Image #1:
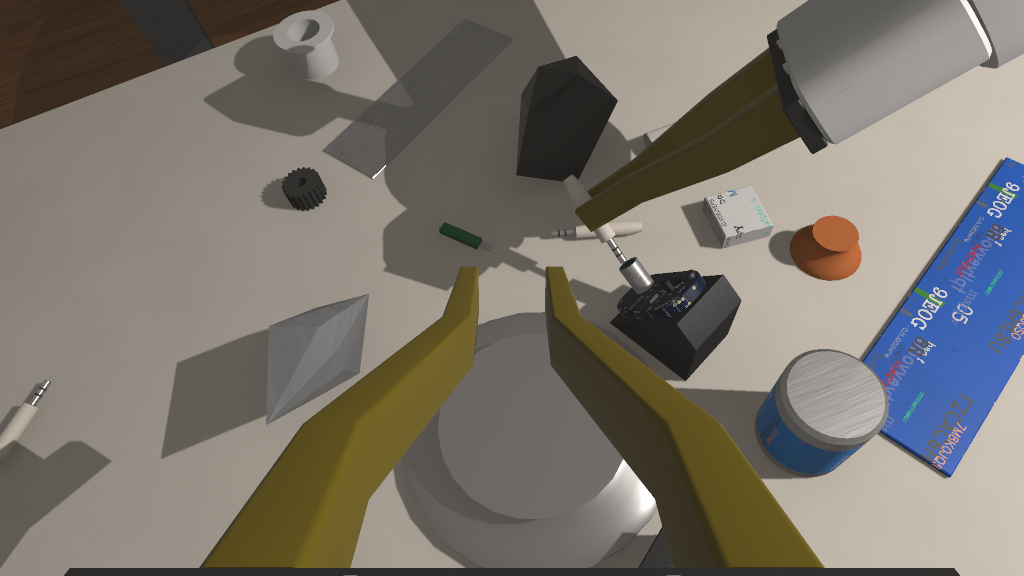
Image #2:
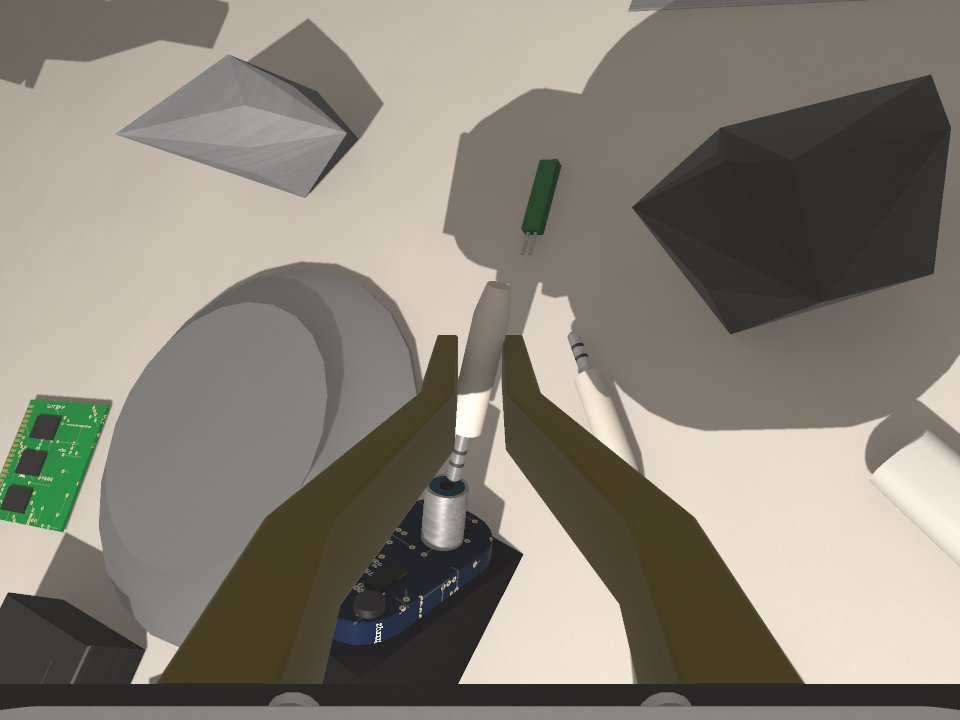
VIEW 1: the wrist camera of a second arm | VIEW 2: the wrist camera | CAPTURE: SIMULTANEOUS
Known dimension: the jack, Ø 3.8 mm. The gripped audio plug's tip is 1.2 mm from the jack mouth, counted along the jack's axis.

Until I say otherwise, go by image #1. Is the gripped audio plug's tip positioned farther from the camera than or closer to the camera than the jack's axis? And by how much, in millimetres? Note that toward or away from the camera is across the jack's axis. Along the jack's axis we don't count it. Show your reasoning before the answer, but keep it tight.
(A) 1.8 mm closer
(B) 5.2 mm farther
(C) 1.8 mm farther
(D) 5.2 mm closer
Image #1: leading end at (624, 262), jack at (627, 263)
Image #2: leading end at (453, 478), jack at (447, 485)
Let g be the gap along the axis, d the offset away from image #1's camera, and s the offset to the right in image #1
s ≈ -0.9 mm
In image #1 it looks 1.6 mm out along the axis: 0.96 g + 0.29 d = 1.6
In image #2 it looks 1.3 mm across the axis (right is positive): 0.91 d + 0.41 s = 1.3
Solving: g = 1.1 mm, d = 1.8 mm
Final answer: C

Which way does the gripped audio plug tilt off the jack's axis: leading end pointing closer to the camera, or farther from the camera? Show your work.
If it were straight, the gripped audio plug would be seen about 73° from end-on
It's seen about 79° from end-on
Its tail end leans 79 - 73 = 6° farther from the camera, so its leading end points closer to the camera
Final answer: closer

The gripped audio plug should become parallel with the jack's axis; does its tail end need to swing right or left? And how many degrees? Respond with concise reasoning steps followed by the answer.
Leading end at (624, 262)
30 mm back along its center line: (590, 211)
If it were straight, that would be at (588, 213)
The difference has a component of 3.2 px right
At about 2.11 px/mm, that's 3.2 / 2.11 = 1.5 mm
Its tail end leans asin(1.5 / 30) = 3° that way, so its leading end points left
Final answer: 3° left

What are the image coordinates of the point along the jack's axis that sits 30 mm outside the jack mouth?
(591, 215)

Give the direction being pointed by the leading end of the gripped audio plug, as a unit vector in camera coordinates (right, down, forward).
[0.57, 0.82, 0.12]

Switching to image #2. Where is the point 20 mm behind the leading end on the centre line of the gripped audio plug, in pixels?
(470, 405)

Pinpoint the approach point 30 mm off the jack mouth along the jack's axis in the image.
(458, 371)

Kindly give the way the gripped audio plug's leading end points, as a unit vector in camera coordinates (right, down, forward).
[-0.21, 0.89, 0.39]

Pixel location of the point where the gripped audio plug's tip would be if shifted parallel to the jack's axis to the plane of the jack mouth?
(452, 482)

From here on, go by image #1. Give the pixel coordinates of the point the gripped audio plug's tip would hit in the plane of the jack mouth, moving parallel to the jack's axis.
(625, 264)

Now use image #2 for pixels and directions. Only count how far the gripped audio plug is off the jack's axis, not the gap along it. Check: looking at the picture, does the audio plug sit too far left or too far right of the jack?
Too far right
